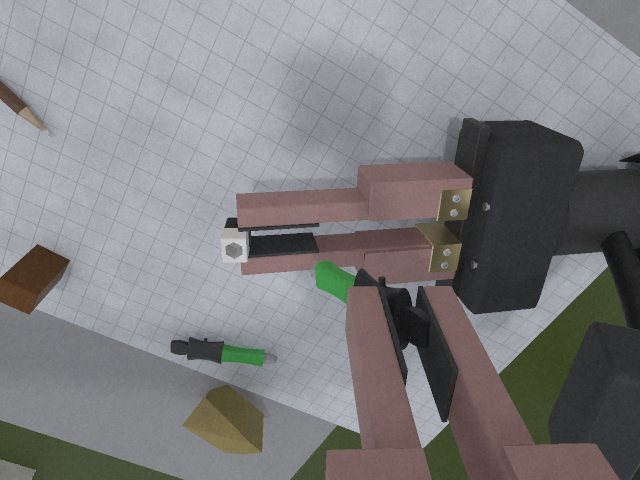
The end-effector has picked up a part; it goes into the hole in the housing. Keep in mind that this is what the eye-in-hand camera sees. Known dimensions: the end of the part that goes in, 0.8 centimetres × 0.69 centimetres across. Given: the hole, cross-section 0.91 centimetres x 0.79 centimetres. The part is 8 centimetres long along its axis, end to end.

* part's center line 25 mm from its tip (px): (340, 284)
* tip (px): (313, 268)
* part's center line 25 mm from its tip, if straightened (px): (315, 300)
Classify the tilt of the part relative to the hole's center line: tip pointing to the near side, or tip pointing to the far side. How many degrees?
far side, 18.2°
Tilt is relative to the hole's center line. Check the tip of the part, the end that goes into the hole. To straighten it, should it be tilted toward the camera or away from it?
Toward the camera
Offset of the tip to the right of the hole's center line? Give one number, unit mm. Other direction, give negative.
38
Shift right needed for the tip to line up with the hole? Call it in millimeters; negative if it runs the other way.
-38
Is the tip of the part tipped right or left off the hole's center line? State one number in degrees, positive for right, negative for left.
-23.2
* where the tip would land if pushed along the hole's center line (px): (312, 258)
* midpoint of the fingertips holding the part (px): (397, 309)
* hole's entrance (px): (233, 251)
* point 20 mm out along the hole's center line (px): (228, 273)
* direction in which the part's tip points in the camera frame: [-0.46, -0.20, 0.86]
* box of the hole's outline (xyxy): [225, 243, 242, 258]
